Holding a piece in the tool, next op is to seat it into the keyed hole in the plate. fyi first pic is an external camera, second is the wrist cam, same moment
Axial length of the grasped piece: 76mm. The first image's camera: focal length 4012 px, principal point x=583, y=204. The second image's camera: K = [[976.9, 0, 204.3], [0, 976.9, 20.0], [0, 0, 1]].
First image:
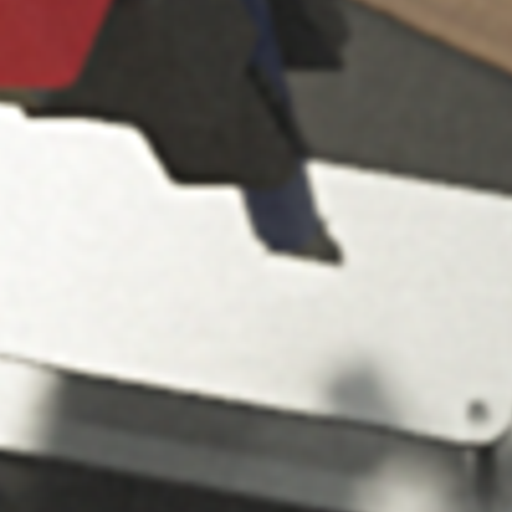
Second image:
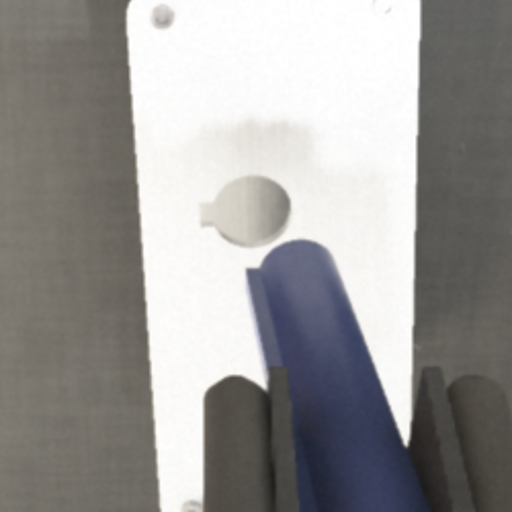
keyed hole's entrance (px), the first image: x=303, y=260
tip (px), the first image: x=284, y=220
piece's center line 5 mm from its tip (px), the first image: x=280, y=204
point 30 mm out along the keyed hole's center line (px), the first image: x=286, y=159
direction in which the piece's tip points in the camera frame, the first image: [0.08, 0.51, 0.85]
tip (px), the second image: x=297, y=274
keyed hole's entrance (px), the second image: x=251, y=212
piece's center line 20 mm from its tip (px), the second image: x=324, y=362
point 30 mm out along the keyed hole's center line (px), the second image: x=270, y=316
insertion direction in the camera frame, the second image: [-0.04, -0.29, 0.96]
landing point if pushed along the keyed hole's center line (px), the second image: x=282, y=210
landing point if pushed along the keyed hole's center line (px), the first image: x=296, y=286
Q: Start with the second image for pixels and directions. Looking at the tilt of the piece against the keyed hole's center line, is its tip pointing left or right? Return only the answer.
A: left
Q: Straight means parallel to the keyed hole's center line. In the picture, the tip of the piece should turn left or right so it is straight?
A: right
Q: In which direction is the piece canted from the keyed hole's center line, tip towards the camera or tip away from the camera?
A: towards
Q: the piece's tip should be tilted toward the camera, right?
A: no
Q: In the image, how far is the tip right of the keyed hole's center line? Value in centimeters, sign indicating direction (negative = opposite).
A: 0.5
